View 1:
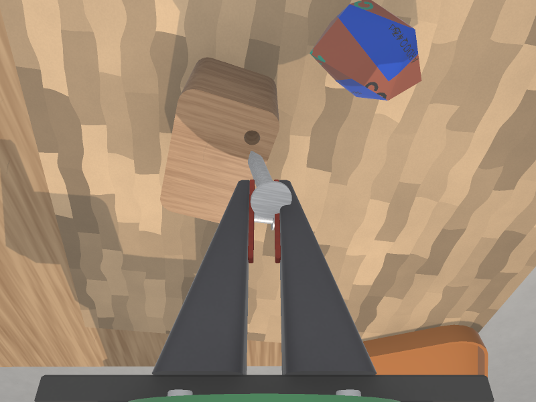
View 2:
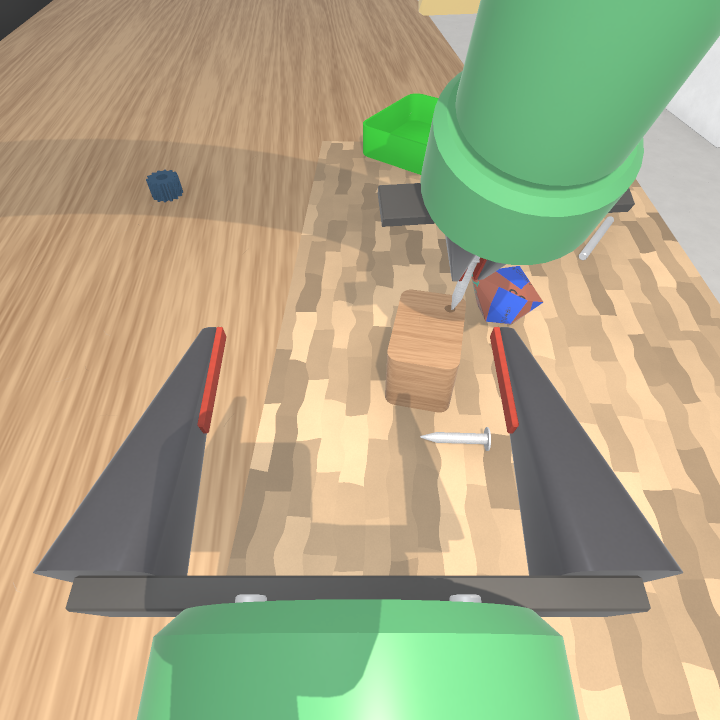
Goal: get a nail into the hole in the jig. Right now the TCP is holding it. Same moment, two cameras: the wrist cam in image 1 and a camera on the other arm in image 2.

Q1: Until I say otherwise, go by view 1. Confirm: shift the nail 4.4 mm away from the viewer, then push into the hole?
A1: No. That move goes the wrong way. Swing the nail's rear end 10.9° to the left and 5.3° away from the viewer, pivoting on its tip. Shift the nail 4.4 mm toward the viewer. Then push it straight in.
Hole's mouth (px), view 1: (252,137)
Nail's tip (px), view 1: (251,151)
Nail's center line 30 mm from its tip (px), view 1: (266,188)
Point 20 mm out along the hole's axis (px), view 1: (250,163)
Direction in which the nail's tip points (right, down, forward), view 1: [-0.19, -0.53, 0.82]
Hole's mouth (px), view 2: (450,308)
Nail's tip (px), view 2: (452,309)
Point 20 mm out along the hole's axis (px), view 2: (454,282)
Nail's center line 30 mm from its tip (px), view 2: (469,266)
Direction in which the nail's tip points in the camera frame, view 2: [-0.18, 0.71, 0.68]
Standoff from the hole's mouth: 3.4 mm
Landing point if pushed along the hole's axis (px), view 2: (451,313)
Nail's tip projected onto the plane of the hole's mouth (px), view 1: (251,147)

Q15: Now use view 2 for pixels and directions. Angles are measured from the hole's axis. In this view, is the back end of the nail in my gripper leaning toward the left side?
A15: No

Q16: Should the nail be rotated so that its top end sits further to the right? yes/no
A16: no
